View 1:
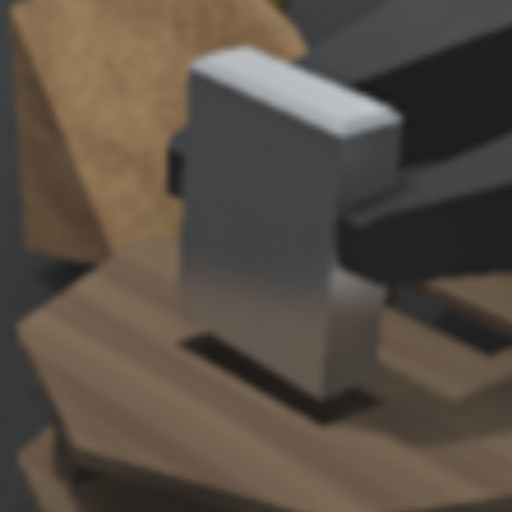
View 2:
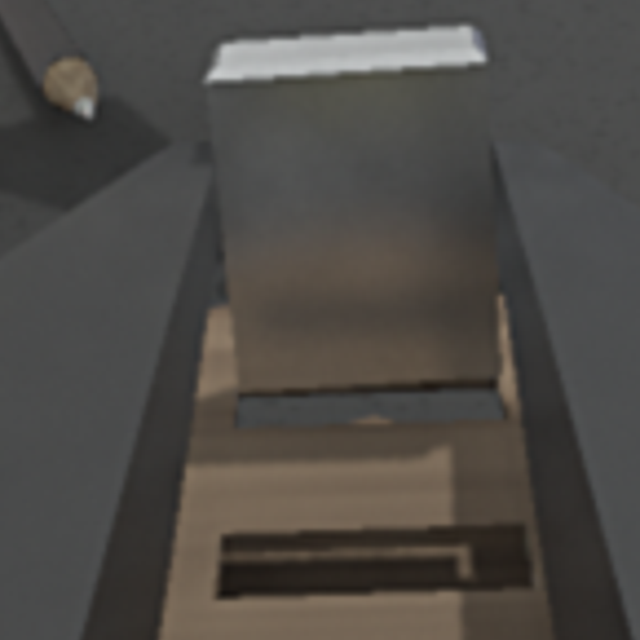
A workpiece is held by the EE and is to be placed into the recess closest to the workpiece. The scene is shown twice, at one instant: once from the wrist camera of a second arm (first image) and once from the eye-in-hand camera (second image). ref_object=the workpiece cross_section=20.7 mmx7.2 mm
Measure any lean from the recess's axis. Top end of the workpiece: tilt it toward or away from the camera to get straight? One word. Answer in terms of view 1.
away
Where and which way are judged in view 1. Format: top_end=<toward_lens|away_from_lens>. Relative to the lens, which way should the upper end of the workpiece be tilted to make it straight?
top_end=away_from_lens
